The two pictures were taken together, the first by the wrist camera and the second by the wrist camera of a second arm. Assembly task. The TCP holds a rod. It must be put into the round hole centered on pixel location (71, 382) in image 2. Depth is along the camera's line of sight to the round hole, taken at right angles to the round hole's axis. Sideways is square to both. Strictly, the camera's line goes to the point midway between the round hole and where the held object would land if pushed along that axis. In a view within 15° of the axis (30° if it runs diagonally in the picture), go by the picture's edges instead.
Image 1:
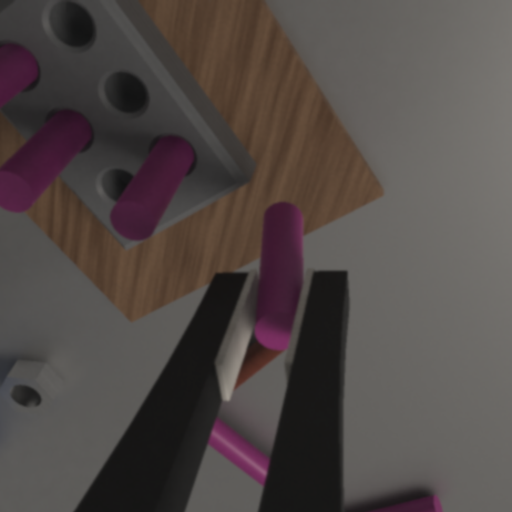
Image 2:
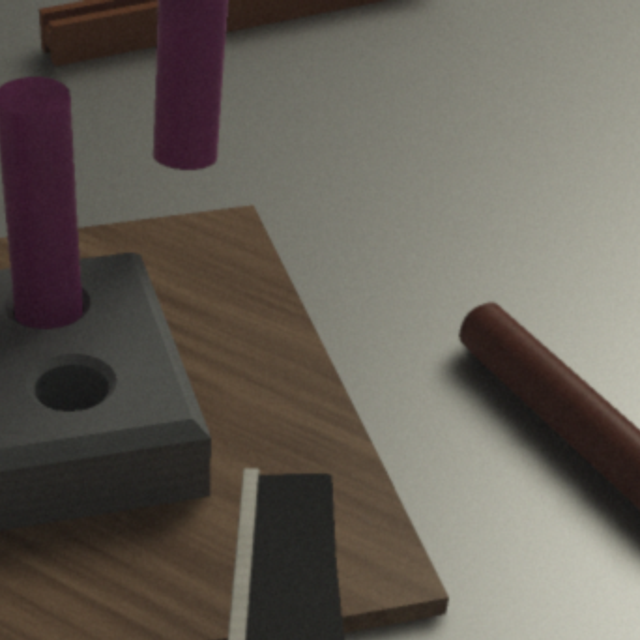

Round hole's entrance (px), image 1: (119, 188)
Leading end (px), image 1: (283, 219)
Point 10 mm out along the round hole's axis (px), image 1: (105, 208)
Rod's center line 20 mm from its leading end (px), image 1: (281, 267)
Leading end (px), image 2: (185, 156)
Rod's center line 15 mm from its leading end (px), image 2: (190, 51)
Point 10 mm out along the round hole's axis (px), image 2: (67, 318)
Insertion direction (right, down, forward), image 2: [-0.01, 0.70, 0.71]
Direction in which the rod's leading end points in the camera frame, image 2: [-0.05, 0.78, 0.63]
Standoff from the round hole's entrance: 0.0091 m
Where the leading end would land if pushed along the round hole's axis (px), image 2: (184, 211)
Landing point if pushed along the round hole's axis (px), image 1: (288, 200)
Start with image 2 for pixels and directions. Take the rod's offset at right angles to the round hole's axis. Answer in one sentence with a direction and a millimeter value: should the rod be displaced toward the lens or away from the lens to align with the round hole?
It should be displaced 38.4 mm toward the lens.
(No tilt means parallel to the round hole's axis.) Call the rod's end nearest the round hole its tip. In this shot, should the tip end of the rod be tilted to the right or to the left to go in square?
It should be tilted to the right.
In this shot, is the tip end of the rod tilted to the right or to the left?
It's tilted to the left.
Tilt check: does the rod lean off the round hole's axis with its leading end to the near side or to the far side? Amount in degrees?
6° to the near side
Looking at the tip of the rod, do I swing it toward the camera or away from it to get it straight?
Away
